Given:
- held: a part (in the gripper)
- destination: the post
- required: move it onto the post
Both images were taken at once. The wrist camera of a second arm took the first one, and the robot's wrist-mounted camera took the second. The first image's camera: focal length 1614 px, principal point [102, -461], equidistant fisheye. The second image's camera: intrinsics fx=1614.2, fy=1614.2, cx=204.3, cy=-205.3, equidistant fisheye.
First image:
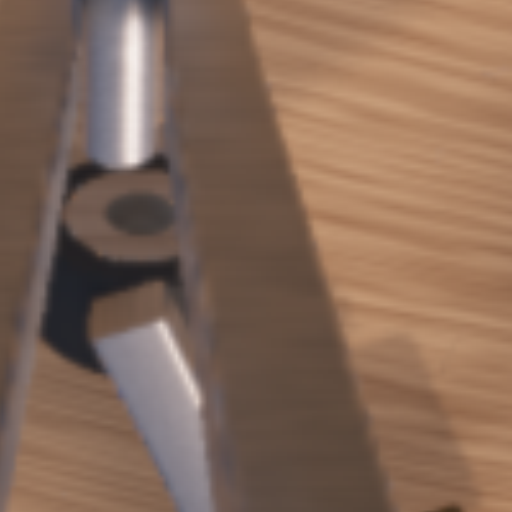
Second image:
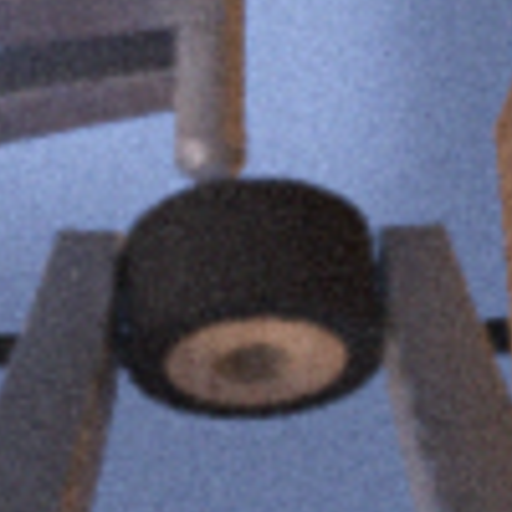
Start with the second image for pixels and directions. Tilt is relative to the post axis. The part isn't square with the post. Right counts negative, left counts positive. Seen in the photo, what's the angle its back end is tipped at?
-2.5°

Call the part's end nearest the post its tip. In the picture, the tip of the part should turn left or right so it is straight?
right

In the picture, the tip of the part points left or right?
left

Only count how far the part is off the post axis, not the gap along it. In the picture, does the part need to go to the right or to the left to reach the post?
It needs to go to the left.

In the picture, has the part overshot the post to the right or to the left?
It has overshot to the right.

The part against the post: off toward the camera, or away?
toward the camera

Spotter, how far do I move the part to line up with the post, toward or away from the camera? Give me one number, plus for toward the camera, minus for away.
-3 mm

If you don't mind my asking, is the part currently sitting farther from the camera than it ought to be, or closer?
closer
